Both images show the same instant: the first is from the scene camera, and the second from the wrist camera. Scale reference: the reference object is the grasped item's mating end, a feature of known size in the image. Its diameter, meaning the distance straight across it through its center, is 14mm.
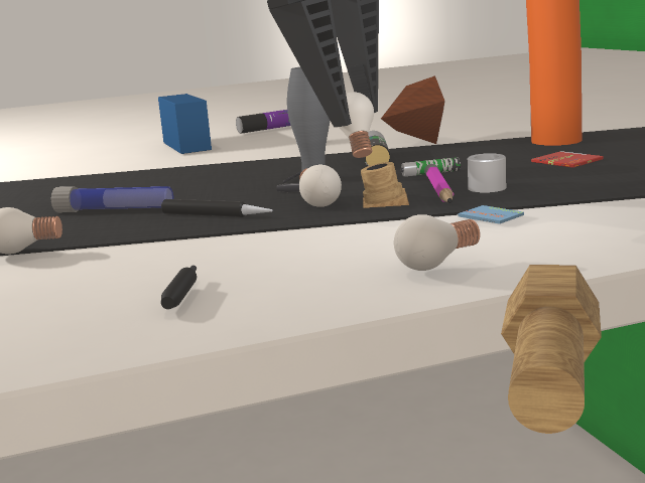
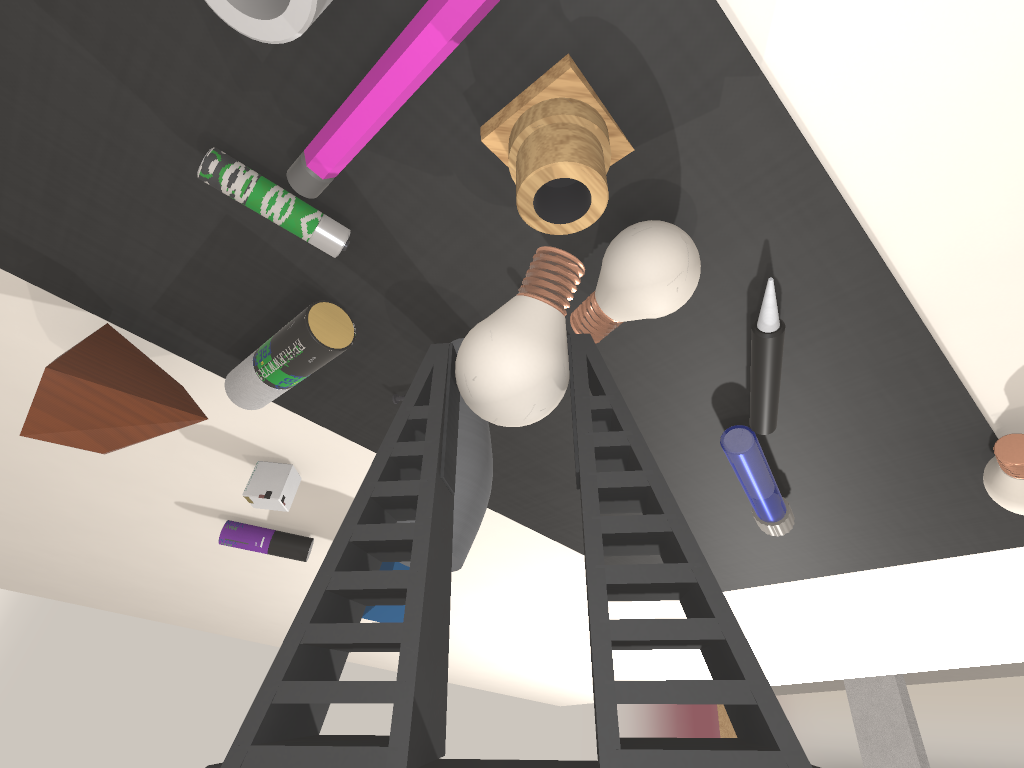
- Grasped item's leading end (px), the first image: (362, 153)
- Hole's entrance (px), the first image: (376, 166)
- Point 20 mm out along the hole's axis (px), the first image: (370, 138)
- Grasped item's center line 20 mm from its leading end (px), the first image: (356, 127)
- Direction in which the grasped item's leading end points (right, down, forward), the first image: [0.20, 0.93, -0.30]
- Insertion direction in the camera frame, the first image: [0.24, 0.93, 0.26]
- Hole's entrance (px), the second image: (562, 202)
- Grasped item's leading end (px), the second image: (561, 259)
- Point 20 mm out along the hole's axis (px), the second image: (566, 262)
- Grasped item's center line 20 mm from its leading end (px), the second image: (530, 329)
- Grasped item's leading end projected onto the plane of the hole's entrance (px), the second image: (559, 231)
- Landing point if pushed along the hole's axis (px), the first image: (366, 167)
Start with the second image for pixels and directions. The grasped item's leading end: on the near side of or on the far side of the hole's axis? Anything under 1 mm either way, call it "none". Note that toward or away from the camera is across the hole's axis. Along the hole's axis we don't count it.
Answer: Far side
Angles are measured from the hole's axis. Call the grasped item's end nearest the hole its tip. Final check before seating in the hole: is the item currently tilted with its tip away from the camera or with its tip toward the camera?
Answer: It is tilted with its tip 20° toward the camera.
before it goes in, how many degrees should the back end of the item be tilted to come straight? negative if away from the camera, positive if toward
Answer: +20°
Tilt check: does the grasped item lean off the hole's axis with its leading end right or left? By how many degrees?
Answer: 26° right
